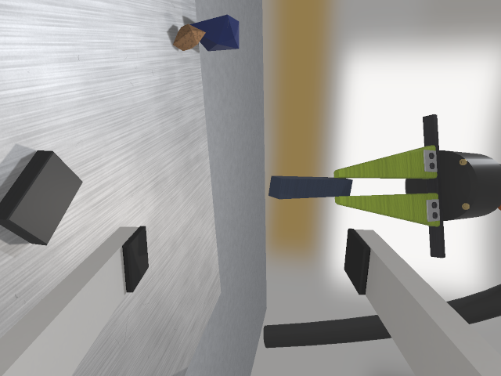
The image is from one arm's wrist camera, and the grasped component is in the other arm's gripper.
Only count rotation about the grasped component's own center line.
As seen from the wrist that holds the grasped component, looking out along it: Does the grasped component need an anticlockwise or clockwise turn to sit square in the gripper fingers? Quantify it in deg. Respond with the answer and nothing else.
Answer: 15 degrees clockwise

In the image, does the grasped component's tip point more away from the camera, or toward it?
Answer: toward

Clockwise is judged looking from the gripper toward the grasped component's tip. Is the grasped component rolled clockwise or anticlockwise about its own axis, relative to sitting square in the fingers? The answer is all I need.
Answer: anticlockwise

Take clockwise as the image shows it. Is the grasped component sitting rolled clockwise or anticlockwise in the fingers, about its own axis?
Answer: clockwise
